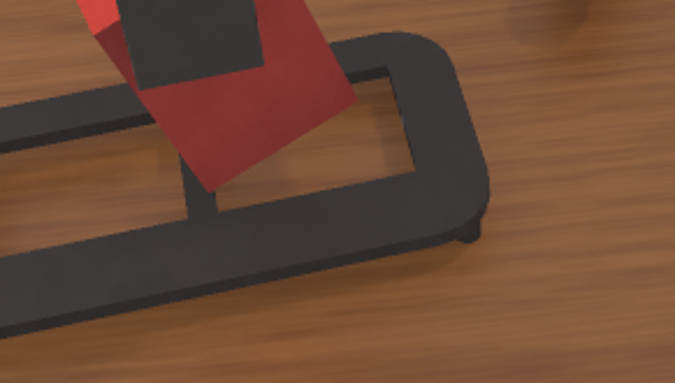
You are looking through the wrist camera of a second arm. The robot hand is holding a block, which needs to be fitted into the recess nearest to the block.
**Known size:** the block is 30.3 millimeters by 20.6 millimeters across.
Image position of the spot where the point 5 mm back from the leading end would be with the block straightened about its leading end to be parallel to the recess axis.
(258, 88)
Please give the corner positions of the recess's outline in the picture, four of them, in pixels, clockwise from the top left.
(200, 102), (387, 65), (418, 170), (217, 212)
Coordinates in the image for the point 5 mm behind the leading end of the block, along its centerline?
(252, 91)
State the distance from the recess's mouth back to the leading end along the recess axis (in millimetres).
10.5 mm
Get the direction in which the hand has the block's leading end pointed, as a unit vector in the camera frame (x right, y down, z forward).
[0.29, 0.64, 0.71]
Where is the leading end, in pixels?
(262, 107)
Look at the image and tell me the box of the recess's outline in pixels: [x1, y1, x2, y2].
[200, 65, 418, 212]
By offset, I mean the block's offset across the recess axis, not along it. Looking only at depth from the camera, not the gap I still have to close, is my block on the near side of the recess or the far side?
It's on the near side.
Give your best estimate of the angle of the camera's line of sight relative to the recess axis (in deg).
41 degrees
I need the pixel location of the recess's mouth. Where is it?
(306, 135)
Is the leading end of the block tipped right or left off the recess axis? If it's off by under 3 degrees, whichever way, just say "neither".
right
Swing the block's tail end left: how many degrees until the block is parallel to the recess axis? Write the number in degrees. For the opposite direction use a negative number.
-14
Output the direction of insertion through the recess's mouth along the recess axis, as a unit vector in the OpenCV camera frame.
[0.06, 0.75, 0.65]
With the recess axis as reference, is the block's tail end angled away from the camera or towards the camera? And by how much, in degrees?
towards, 4 degrees
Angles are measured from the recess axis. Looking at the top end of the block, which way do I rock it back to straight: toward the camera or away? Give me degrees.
Away from the camera, 4°
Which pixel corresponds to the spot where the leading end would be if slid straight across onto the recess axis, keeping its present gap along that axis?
(300, 97)
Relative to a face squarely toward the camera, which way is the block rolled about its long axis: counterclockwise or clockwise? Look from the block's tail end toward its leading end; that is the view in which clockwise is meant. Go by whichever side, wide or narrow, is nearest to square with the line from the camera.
clockwise
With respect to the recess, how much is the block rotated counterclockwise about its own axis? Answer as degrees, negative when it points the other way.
14
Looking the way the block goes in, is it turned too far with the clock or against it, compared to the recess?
Against it
